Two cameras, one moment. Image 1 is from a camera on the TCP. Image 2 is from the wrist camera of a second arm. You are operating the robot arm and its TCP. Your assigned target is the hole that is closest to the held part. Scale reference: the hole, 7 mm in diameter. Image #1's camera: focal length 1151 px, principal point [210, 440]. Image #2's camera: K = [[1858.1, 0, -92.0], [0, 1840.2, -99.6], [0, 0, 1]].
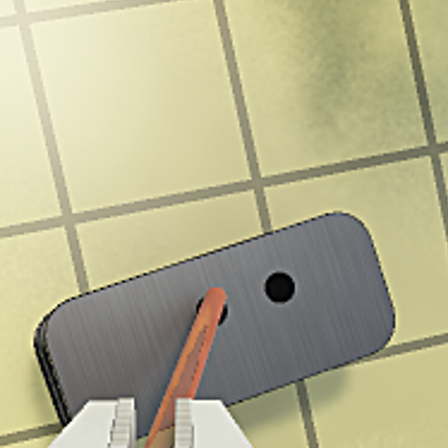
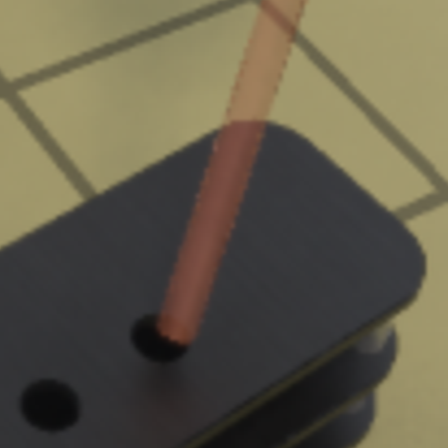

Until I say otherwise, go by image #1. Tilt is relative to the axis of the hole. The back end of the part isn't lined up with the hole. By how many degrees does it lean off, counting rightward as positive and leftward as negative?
-17°
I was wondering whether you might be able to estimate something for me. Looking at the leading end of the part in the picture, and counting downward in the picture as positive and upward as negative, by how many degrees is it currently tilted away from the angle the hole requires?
-17°
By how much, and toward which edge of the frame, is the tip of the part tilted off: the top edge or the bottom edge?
17° toward the top edge
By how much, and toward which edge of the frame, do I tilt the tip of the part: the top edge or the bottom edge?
17° toward the bottom edge
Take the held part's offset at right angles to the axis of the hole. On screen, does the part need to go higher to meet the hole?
No
